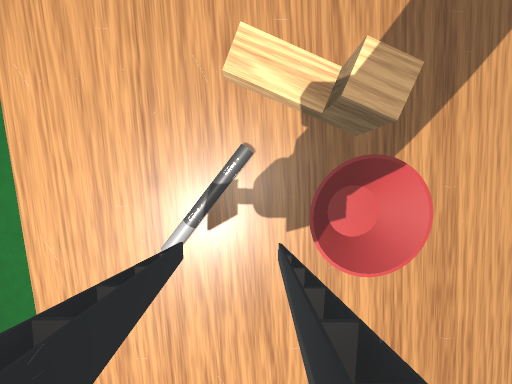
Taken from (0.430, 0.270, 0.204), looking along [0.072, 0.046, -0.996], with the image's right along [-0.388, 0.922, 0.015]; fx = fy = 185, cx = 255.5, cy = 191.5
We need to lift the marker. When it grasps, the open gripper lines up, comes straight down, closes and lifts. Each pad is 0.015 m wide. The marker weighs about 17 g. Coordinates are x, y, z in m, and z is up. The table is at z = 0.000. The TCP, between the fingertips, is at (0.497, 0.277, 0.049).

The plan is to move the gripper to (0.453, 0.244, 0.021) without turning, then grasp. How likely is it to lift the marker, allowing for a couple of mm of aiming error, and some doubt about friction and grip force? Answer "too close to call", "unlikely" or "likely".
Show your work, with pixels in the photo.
Open fingertips: (179, 186) and (261, 188)
Their height above the table: 0.021 m
Way in: clear.
Between the pads: nothing. They close 0.004 m short of it.
Answer: unlikely
